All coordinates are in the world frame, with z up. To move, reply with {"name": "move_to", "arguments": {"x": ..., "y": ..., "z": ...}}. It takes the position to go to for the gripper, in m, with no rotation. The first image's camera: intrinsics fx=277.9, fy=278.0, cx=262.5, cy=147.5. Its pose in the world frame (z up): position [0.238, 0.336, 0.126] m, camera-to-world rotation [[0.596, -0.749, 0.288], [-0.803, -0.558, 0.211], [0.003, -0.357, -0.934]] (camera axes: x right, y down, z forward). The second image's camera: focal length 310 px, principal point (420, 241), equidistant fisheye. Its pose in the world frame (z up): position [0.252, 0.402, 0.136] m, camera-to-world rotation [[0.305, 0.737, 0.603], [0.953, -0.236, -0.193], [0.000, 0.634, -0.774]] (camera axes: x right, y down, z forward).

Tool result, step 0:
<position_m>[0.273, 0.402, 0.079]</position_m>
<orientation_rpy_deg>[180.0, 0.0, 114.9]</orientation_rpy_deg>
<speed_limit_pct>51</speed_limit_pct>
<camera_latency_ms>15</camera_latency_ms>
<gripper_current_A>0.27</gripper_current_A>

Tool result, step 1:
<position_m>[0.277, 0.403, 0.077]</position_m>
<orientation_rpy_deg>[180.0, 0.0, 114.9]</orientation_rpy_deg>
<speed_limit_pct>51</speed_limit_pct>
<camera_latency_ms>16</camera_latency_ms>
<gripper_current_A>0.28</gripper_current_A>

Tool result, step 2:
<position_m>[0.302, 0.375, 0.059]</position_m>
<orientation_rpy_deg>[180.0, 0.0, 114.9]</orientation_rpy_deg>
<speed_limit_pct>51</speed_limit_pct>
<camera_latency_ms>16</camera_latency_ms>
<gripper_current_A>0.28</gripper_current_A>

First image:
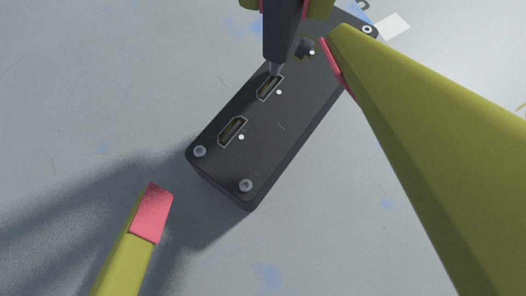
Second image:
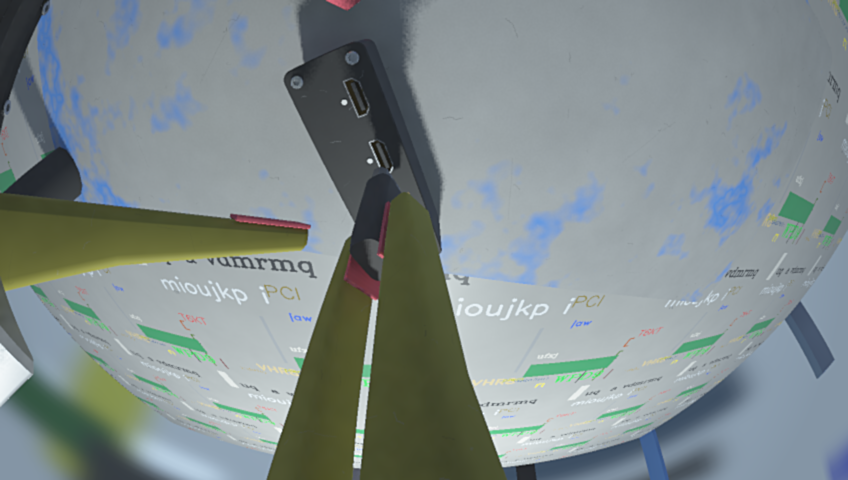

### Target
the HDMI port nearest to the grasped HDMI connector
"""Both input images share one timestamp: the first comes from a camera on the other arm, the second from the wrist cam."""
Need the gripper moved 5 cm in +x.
{"name": "move_to", "arguments": {"x": 0.352, "y": 0.375, "z": 0.059}}
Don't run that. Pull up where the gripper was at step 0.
[0.273, 0.402, 0.079]
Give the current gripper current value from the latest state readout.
0.28 A
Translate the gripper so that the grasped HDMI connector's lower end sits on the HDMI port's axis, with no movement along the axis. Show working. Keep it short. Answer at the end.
Now at [0.302, 0.375, 0.059]
Move by [-0.008, 0.000, 0.000]
x: 0.302 - 0.008 = 0.294
y: 0.375 + 0.000 = 0.375
z: 0.059 + 0.000 = 0.059
So: {"name": "move_to", "arguments": {"x": 0.294, "y": 0.375, "z": 0.059}}
